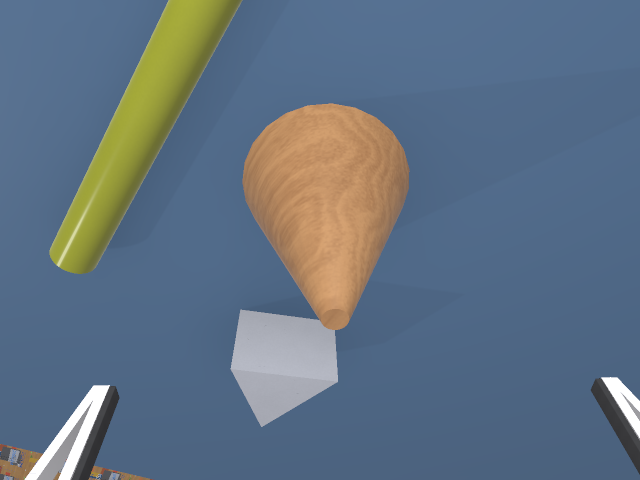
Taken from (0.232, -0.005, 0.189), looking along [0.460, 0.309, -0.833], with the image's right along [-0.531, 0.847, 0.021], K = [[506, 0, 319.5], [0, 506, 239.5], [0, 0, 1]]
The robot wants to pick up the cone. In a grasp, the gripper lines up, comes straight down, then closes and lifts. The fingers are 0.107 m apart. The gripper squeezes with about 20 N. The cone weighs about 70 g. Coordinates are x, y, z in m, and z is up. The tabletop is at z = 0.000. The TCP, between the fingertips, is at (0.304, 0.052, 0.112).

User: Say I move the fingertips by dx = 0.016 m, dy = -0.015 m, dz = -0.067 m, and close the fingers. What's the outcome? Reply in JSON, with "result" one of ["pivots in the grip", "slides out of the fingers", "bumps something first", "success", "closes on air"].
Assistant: {"result": "success"}

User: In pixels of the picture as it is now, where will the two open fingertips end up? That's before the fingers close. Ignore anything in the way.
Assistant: (118, 245) and (433, 241)

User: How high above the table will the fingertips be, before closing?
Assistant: 0.045 m

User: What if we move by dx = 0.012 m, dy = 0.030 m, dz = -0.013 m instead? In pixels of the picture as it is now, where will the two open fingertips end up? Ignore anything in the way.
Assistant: (224, 416) and (610, 409)

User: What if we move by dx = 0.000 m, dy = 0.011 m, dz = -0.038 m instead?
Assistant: (196, 301) and (559, 296)
